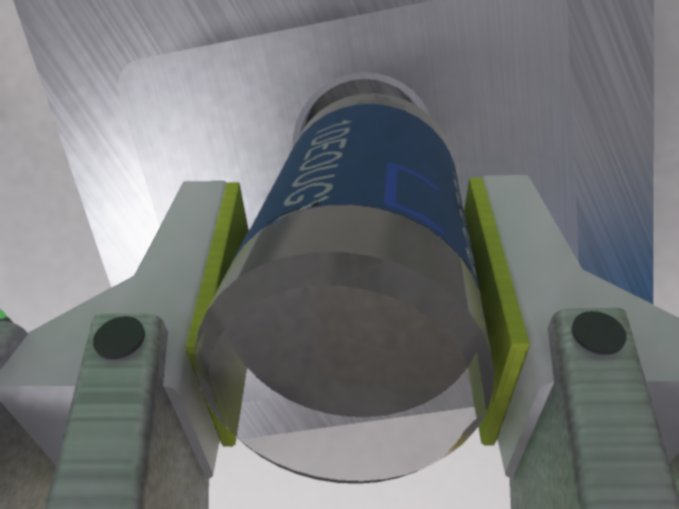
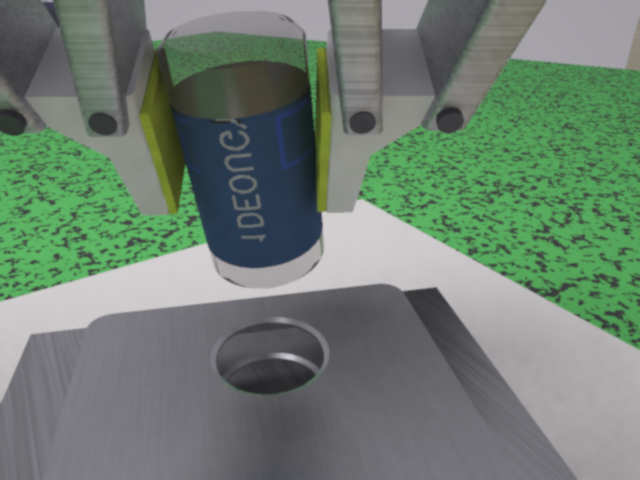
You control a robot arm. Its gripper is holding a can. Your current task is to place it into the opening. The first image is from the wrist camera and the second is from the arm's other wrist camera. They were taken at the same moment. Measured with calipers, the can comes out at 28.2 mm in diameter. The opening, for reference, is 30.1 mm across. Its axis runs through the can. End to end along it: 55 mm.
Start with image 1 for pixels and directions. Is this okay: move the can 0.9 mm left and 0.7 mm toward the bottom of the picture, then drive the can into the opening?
No. Tilt the can's back end 5° right and 11° toward the top of the picture, pivoting on its leading end. Then make that move, and guide it straight in.
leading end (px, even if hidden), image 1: (372, 171)
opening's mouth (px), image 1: (364, 147)
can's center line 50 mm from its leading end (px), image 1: (344, 358)
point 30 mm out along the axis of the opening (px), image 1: (366, 174)
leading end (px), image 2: (269, 255)
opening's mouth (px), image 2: (270, 352)
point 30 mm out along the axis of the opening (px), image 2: (265, 259)
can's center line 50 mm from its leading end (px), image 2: (234, 58)
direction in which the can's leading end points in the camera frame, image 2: [0.07, 0.78, 0.63]
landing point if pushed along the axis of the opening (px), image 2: (273, 350)
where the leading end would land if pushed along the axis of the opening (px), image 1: (368, 144)
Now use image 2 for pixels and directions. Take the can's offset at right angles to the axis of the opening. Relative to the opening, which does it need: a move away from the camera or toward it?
toward
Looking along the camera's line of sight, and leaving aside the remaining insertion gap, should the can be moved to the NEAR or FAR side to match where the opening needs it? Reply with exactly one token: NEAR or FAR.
NEAR
